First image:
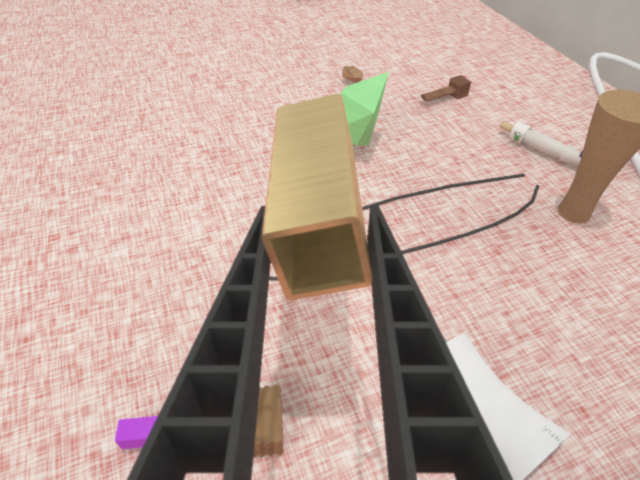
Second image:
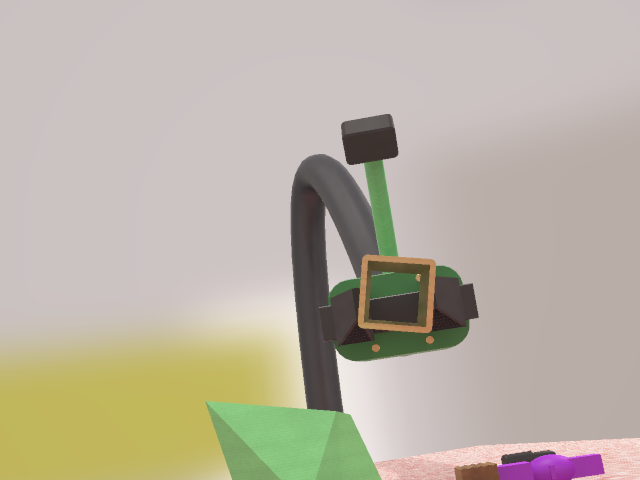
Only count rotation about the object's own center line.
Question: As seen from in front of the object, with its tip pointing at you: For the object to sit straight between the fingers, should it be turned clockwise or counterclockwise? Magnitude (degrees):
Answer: counterclockwise, 13 deg
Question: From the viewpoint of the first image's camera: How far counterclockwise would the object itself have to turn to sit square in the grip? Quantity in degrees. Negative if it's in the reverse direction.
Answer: -13
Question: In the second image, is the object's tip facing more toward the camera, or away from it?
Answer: toward
